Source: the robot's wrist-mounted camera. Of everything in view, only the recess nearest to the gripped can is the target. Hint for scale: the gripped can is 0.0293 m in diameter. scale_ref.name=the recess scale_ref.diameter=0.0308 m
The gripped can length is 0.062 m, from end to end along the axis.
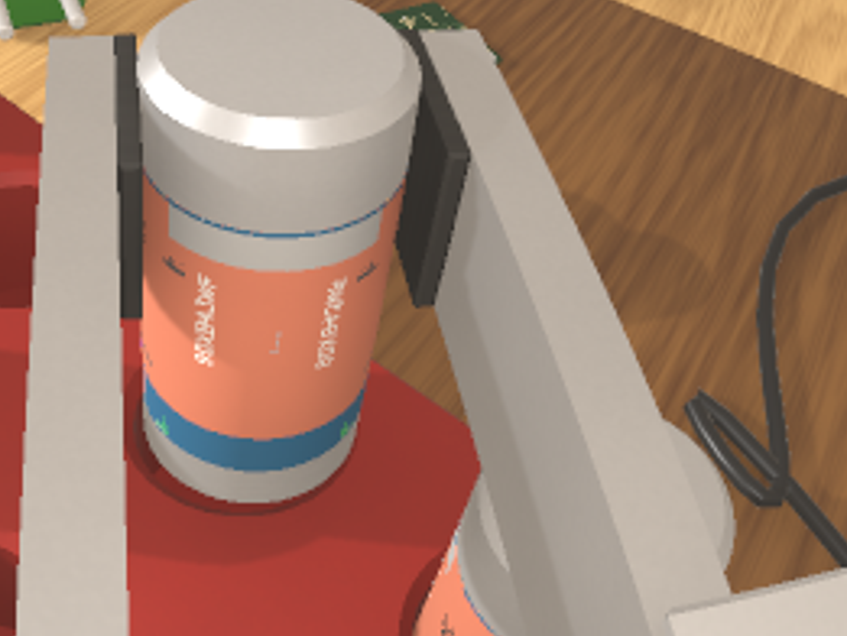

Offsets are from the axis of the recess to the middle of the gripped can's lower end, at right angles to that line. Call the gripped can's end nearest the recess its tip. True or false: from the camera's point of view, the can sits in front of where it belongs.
True
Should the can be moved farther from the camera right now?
Yes
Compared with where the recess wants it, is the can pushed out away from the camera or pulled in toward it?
Pulled in
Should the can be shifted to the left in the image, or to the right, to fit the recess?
It should be shifted to the left.
